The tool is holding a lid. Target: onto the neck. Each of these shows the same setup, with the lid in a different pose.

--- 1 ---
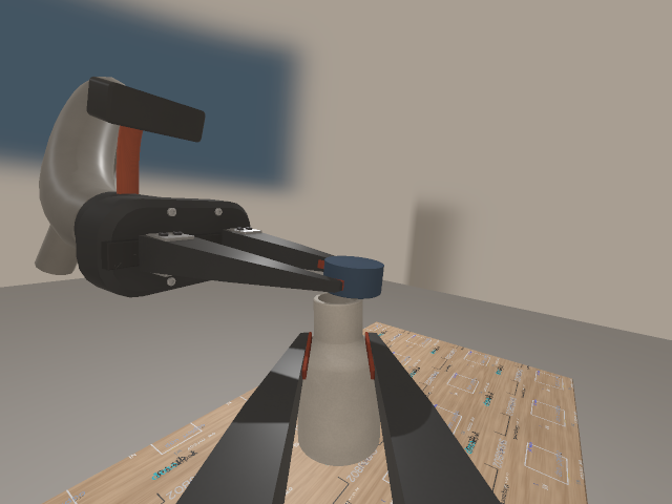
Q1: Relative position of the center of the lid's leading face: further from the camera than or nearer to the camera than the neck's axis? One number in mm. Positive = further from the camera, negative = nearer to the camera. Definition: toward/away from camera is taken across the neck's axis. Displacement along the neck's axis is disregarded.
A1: 2.2
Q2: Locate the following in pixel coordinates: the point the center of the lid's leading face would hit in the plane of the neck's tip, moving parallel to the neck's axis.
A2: [351, 296]

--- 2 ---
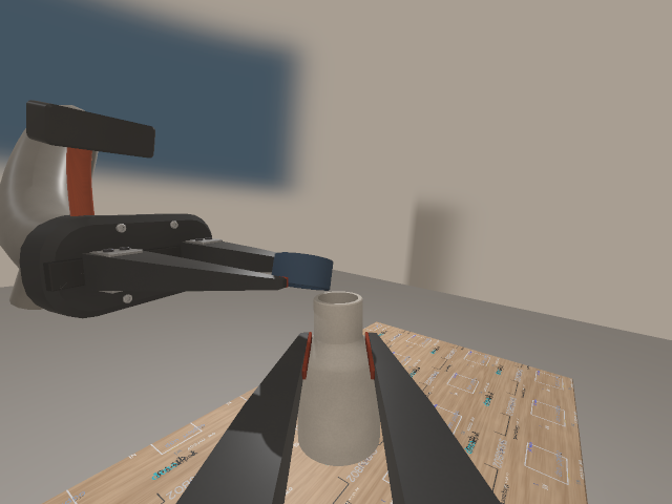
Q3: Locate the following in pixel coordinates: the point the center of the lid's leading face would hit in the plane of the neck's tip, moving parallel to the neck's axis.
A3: [300, 298]

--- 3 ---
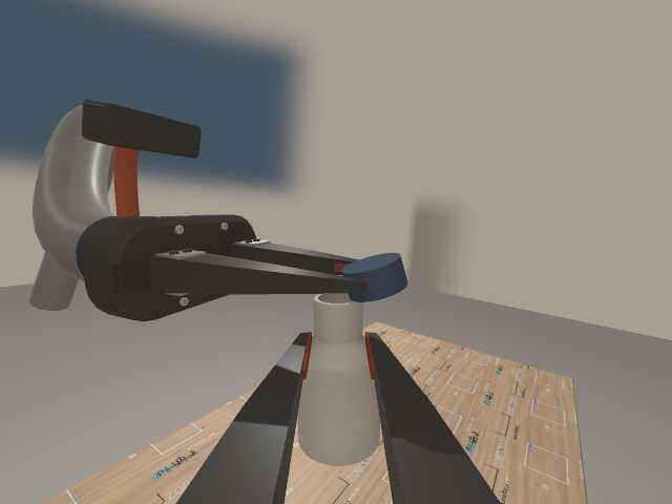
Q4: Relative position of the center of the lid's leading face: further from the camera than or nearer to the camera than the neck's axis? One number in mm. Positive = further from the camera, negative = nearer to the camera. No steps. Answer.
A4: -0.3
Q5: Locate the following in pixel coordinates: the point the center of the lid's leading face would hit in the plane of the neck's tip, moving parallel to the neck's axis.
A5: [378, 298]
